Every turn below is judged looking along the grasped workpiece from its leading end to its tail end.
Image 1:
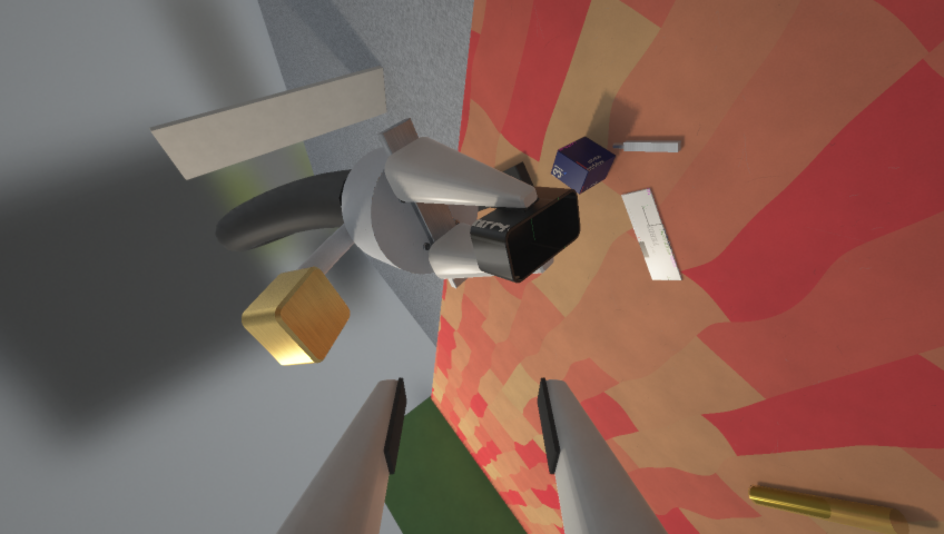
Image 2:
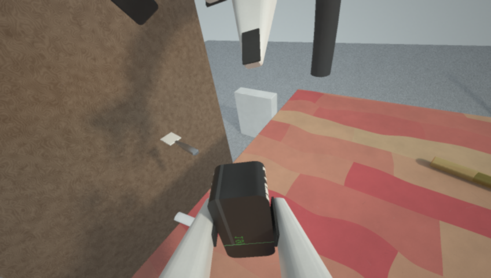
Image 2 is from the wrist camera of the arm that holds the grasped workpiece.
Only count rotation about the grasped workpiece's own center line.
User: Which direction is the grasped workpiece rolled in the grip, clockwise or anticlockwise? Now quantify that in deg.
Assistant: Clockwise, 8 deg
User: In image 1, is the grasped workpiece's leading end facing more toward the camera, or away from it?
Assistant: Toward
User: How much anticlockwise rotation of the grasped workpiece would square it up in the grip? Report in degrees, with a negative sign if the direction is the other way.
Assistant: 8
